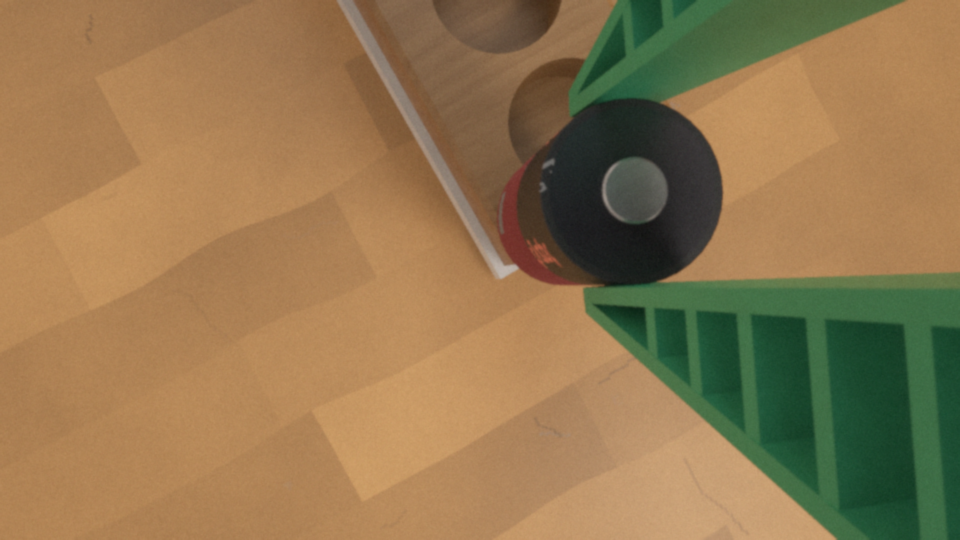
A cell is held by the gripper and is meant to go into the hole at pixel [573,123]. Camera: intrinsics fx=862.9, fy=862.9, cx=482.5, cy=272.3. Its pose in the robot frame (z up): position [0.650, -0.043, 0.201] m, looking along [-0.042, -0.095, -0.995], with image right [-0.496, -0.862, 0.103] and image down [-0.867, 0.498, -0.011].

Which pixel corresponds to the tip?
(562, 219)
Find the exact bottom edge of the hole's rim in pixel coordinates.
(573, 189)
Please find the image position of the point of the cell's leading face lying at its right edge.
(627, 219)
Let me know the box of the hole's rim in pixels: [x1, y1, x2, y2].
[508, 58, 637, 189]
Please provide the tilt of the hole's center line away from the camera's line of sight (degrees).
16
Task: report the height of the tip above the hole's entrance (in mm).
5.5
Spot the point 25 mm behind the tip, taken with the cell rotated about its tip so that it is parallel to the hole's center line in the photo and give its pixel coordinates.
(591, 208)
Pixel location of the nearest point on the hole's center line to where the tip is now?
(579, 118)
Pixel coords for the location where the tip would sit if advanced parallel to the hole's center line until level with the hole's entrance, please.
(557, 221)
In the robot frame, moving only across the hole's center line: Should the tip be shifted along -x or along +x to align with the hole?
+x
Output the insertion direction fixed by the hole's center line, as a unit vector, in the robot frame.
[0.00, 0.00, -1.00]
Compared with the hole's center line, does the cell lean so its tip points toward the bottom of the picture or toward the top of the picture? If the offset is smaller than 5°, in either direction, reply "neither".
neither
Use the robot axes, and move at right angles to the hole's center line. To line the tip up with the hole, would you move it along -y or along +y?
-y
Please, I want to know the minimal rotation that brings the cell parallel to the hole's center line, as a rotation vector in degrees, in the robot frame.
[0, 0, 0]
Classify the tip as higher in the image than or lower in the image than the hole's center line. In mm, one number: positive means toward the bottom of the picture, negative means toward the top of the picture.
19.8
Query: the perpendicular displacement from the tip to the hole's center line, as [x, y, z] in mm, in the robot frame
[15.5, -12.7, 0.0]
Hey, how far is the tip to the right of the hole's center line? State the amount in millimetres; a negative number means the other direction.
-3.3
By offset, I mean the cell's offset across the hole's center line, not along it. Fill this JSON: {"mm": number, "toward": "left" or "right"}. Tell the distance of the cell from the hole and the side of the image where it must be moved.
{"mm": 3.3, "toward": "right"}
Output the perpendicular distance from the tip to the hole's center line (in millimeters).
20.0
